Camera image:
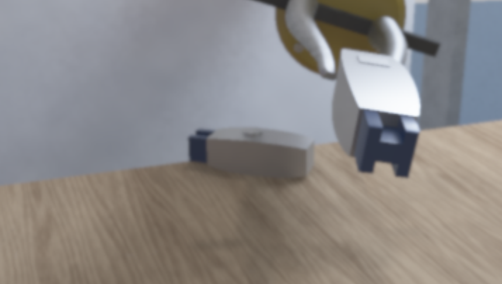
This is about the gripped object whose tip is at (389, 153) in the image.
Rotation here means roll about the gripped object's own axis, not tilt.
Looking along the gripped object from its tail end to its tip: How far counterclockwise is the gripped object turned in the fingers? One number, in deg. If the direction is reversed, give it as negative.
-8
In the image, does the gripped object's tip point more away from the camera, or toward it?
toward
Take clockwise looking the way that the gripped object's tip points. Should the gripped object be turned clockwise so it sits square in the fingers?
no
